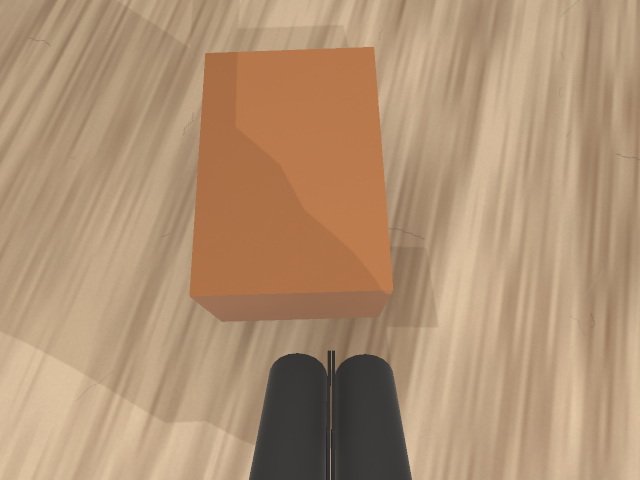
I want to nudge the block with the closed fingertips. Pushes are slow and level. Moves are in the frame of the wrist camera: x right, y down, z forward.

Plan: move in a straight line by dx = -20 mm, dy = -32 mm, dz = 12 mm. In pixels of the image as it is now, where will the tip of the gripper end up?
[253, 254]

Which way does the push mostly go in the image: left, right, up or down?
up

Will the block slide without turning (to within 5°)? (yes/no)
no

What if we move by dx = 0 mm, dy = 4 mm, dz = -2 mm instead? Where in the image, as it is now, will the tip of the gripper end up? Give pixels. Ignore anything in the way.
[332, 409]

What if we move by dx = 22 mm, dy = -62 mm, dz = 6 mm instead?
[419, 131]

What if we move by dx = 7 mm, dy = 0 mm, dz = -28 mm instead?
[373, 443]
